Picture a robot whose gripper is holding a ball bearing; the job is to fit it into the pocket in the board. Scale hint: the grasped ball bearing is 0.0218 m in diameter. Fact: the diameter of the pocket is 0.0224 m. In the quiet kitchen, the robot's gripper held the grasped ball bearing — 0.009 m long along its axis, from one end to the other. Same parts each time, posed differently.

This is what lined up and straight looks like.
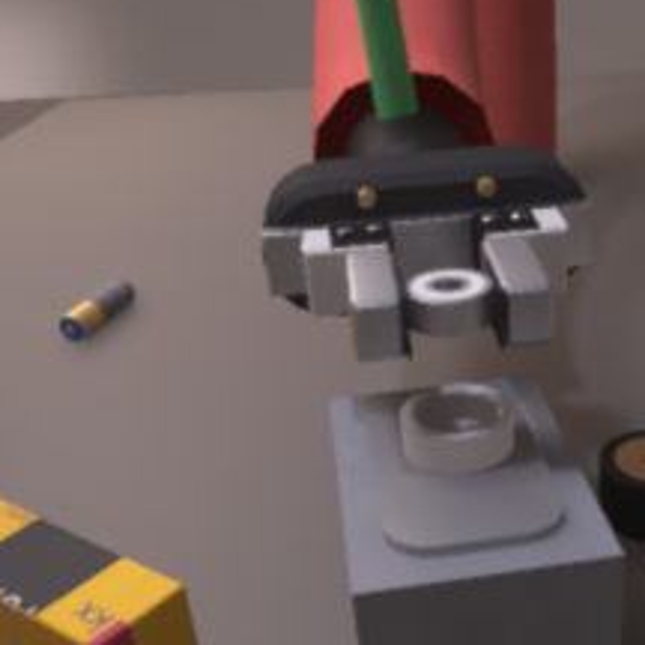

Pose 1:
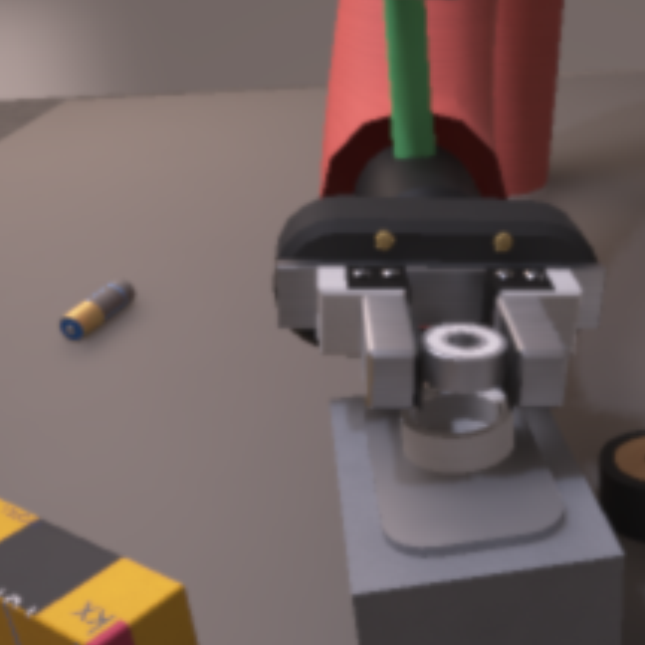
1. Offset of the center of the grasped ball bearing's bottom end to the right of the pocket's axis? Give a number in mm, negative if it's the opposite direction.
2
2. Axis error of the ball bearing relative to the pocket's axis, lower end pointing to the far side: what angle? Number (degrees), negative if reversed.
-0.5
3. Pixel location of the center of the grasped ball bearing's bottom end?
(462,374)
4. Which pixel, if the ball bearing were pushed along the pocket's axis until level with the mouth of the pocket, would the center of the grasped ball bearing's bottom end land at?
(464,418)
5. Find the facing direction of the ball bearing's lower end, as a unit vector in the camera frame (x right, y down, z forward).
[-0.06, 0.88, 0.47]

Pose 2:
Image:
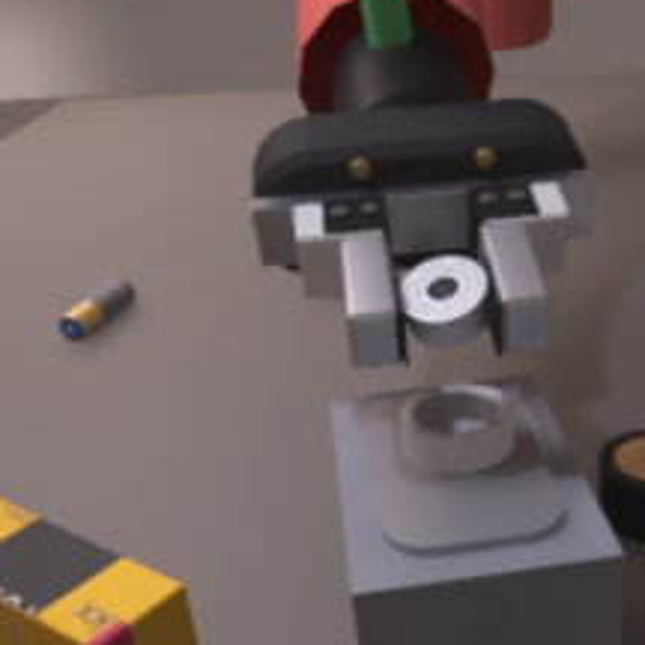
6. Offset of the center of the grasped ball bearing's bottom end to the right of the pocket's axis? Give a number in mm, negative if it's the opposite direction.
0
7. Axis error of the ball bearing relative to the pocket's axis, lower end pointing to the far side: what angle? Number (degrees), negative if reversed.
23.0
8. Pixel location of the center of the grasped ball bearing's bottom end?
(450,314)
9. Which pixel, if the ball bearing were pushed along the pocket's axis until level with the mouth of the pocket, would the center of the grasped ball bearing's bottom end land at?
(457,413)
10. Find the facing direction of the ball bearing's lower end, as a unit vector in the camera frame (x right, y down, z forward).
[0.20, 0.60, 0.78]

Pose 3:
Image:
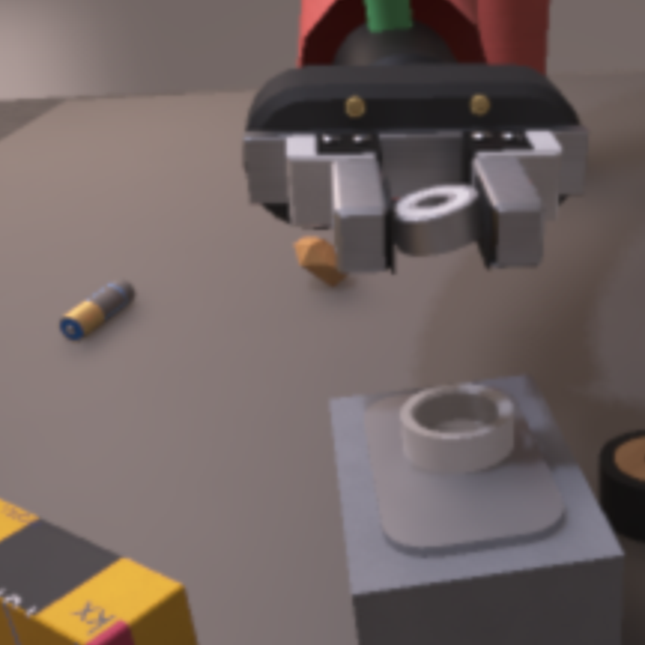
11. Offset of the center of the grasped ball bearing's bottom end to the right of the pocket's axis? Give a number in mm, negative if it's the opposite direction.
-1
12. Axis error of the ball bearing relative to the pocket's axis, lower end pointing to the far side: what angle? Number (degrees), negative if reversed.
0.9
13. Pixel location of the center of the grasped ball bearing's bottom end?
(440,237)
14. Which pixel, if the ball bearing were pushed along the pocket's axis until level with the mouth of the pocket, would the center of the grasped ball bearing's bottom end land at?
(451,406)
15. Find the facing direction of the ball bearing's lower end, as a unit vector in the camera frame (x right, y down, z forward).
[0.20, 0.85, 0.49]

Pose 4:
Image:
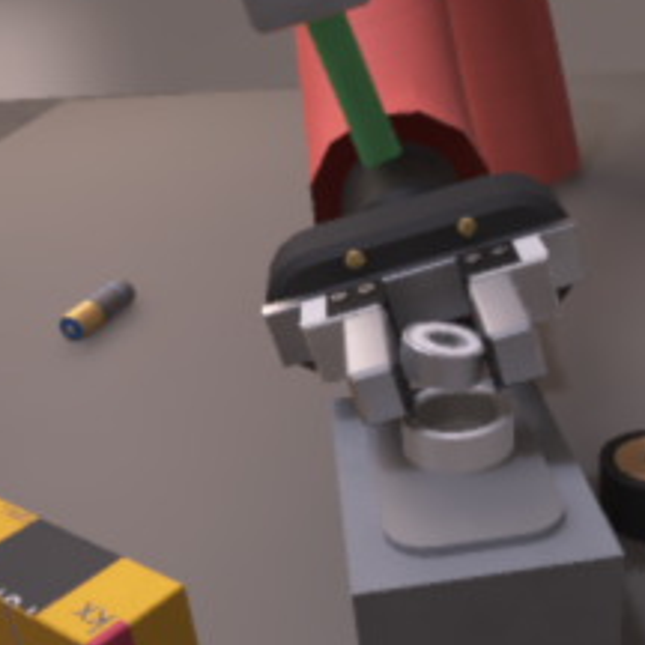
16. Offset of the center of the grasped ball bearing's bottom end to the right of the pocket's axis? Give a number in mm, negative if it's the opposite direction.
-4
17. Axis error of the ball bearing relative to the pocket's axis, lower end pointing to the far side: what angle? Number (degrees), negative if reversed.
-1.5
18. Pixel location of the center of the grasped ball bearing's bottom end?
(439,371)
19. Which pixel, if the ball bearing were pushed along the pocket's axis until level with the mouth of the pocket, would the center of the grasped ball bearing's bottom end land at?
(442,408)
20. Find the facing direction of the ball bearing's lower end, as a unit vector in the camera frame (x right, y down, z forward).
[-0.16, 0.88, 0.45]

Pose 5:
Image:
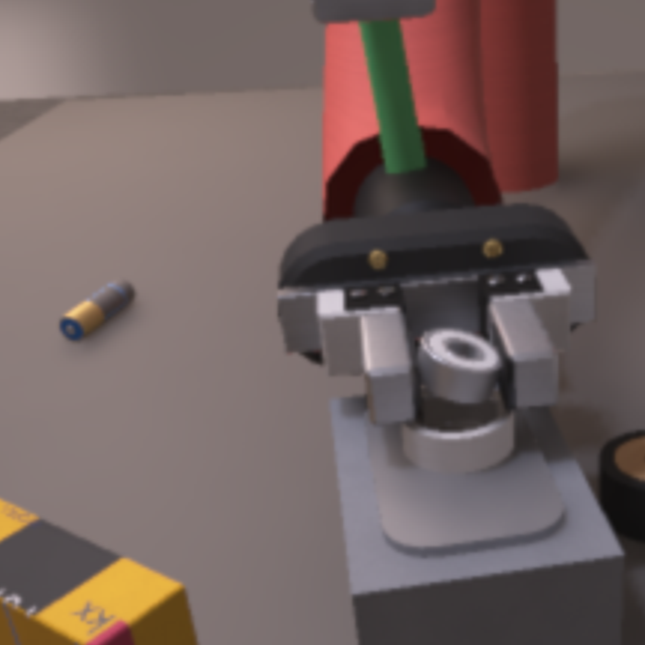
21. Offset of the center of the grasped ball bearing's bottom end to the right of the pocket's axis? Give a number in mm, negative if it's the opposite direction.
0
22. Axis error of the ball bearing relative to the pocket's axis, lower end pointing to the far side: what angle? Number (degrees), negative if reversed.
2.7
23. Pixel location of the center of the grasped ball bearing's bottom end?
(453,379)
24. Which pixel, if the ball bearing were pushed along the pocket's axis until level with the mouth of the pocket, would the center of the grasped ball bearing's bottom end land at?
(455,404)
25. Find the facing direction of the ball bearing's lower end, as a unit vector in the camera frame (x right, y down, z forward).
[-0.28, 0.82, 0.50]

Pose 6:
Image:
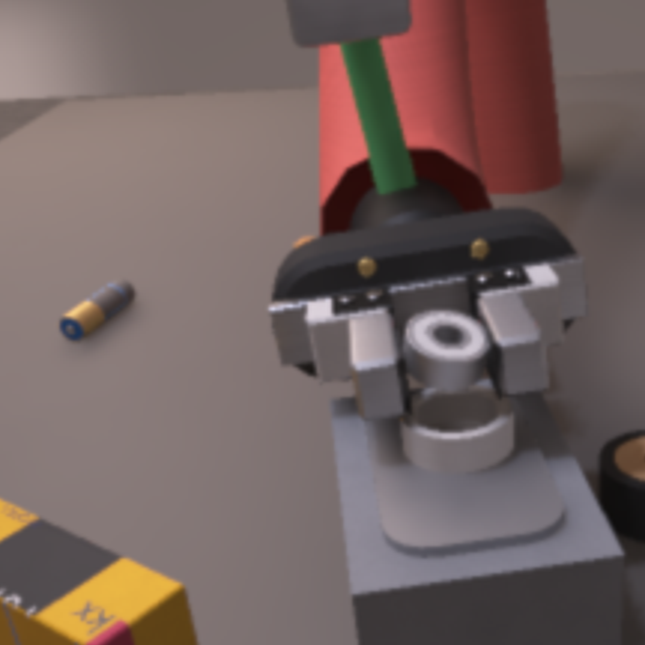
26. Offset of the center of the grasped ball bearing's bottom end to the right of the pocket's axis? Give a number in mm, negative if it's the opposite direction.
-3
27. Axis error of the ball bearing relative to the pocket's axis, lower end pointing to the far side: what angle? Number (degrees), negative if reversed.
12.8
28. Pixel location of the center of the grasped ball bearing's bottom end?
(443,363)
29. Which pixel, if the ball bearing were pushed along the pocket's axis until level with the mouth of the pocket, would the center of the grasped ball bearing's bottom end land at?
(445,402)
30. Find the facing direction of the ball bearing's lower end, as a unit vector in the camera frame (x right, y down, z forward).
[-0.17, 0.74, 0.65]

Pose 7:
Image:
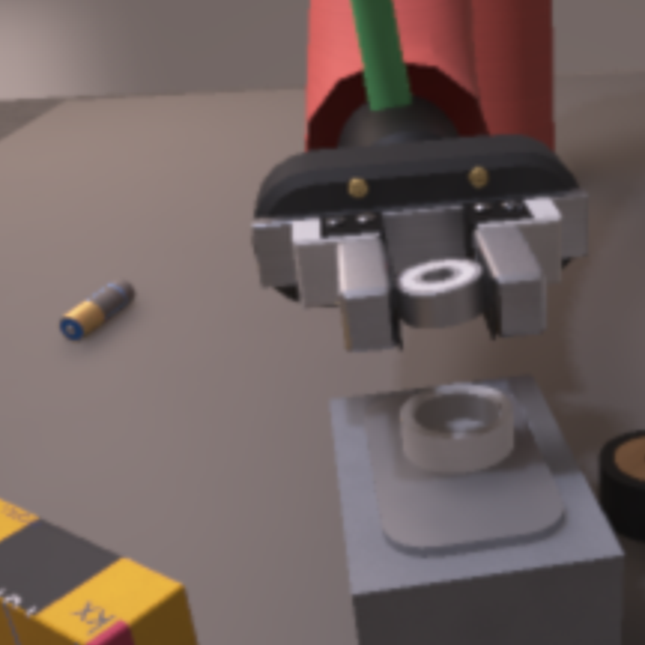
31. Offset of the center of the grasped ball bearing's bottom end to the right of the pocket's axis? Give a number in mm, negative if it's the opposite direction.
-2
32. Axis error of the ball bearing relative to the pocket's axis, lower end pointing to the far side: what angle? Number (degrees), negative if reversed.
-0.9
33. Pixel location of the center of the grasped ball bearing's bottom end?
(443,310)
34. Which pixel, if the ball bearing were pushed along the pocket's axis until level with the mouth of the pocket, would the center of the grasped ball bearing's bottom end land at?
(450,413)
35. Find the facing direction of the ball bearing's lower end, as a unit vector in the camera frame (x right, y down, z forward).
[0.15, 0.87, 0.47]
